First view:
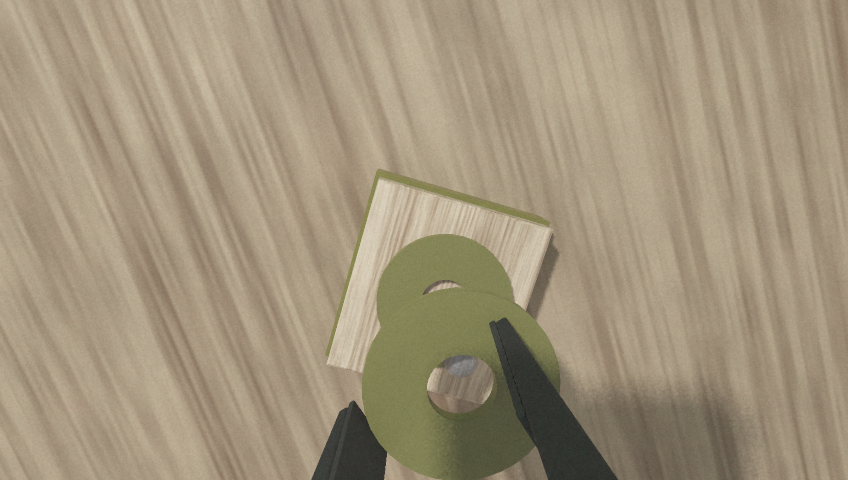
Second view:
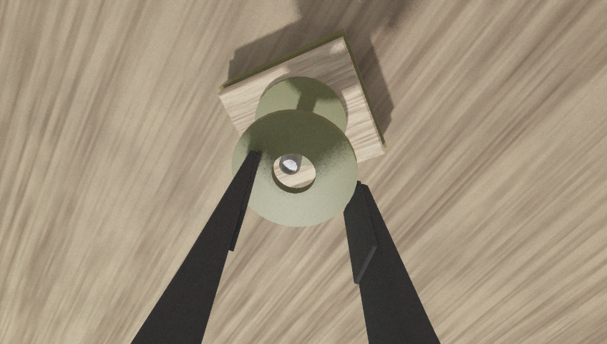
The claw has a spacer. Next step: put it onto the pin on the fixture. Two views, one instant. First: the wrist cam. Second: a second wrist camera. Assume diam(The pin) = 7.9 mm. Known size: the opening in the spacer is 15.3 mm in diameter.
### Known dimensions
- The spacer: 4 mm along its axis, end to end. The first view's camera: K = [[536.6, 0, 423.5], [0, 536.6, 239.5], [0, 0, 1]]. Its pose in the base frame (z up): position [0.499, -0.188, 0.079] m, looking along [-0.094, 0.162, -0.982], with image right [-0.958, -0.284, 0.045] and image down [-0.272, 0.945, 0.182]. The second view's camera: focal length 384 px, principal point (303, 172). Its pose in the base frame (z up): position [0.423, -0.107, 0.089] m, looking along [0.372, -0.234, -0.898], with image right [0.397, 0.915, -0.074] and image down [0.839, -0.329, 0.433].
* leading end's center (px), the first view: (459, 381)
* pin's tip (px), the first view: (461, 364)
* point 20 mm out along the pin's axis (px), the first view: (473, 406)
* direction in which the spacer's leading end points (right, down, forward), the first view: [-0.06, -0.14, 0.99]
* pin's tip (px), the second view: (289, 166)
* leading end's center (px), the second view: (295, 168)
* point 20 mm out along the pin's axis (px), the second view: (282, 193)
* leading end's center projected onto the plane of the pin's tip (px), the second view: (296, 164)
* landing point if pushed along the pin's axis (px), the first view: (458, 374)
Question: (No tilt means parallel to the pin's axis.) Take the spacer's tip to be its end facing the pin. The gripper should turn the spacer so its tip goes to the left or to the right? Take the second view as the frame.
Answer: So the tip goes to the left.
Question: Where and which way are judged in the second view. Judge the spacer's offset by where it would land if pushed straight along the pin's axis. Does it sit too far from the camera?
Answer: No.
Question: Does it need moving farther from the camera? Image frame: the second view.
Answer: Yes.
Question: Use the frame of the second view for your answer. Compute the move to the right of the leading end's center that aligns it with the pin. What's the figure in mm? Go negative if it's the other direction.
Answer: -2
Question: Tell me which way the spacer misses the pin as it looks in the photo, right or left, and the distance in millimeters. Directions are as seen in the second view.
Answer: Right, 2 millimeters
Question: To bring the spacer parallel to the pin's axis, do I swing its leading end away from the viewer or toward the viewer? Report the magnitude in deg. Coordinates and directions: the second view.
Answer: 1.2° away
